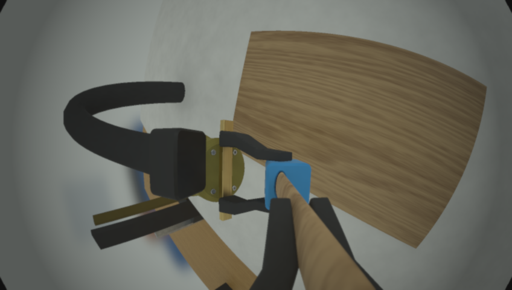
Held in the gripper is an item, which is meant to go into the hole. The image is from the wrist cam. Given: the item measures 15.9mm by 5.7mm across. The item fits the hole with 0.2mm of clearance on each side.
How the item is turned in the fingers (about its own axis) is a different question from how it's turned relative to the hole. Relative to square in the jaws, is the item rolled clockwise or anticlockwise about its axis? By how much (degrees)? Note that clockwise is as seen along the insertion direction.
0 degrees
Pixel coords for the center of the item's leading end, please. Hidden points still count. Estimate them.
(281, 186)
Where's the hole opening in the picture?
(280, 185)
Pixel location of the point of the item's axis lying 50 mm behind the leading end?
(298, 223)
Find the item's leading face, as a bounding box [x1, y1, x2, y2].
[275, 172, 286, 199]
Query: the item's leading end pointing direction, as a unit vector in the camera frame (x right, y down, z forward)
[0.03, 0.01, 1.00]
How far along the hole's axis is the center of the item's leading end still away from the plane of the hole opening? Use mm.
Can't tell exactly from nearly end-on: probably 0 to 7 mm. A side view would help.
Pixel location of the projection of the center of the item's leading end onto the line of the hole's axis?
(280, 186)
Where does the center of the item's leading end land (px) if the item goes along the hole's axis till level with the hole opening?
(280, 185)
